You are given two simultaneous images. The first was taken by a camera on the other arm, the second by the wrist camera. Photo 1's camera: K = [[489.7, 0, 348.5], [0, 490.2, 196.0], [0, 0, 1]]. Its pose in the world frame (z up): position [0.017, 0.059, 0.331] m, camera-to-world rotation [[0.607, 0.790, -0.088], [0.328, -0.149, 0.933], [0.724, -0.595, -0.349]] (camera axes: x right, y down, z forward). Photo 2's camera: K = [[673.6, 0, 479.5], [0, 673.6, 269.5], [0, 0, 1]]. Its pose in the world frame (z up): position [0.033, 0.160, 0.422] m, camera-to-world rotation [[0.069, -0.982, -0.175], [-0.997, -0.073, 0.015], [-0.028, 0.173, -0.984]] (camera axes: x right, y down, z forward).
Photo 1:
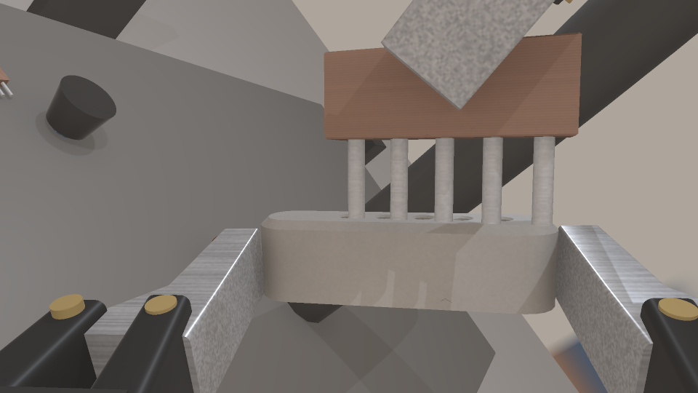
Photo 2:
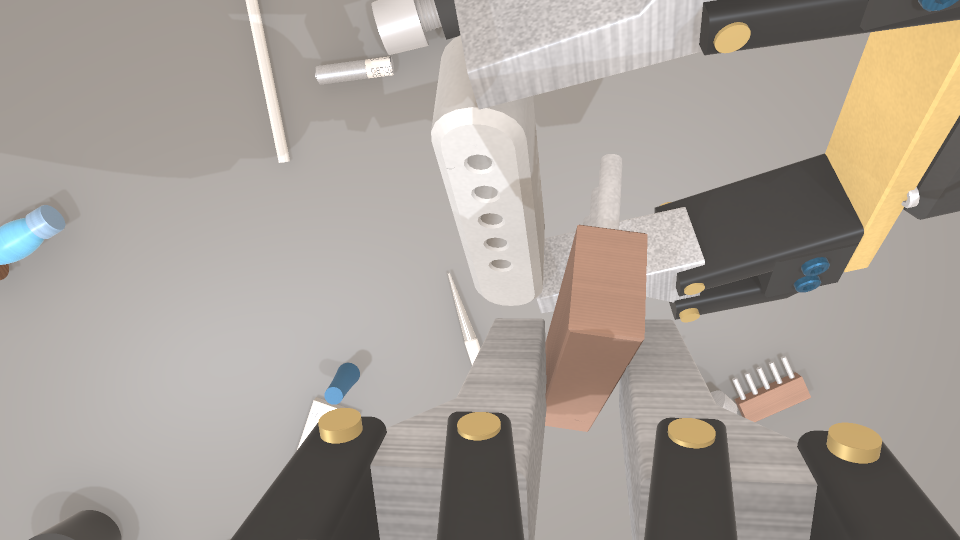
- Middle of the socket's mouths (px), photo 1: x=422, y=217
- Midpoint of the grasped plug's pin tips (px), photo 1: x=443, y=221
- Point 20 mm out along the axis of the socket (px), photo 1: x=423, y=121
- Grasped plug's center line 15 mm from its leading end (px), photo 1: x=444, y=134
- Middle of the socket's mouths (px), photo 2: x=491, y=221
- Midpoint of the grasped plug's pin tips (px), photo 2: x=593, y=220
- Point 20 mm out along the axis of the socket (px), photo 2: x=483, y=324
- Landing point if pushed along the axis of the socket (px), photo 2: x=593, y=206
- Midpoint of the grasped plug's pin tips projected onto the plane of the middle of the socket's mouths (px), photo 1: x=443, y=237
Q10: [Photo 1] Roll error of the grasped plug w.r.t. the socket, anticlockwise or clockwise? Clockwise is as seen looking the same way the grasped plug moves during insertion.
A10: Clockwise
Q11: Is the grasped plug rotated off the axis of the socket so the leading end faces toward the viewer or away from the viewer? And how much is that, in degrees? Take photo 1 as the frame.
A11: 4° toward
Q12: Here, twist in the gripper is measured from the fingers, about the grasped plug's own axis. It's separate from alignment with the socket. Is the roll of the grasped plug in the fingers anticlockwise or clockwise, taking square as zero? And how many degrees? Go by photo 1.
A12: 9° clockwise
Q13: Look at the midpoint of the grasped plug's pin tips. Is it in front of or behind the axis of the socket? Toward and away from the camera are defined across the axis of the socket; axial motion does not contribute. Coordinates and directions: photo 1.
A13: In front
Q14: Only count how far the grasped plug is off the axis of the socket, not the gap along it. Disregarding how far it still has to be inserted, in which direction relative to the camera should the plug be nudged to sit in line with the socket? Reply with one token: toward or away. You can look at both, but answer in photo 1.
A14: away
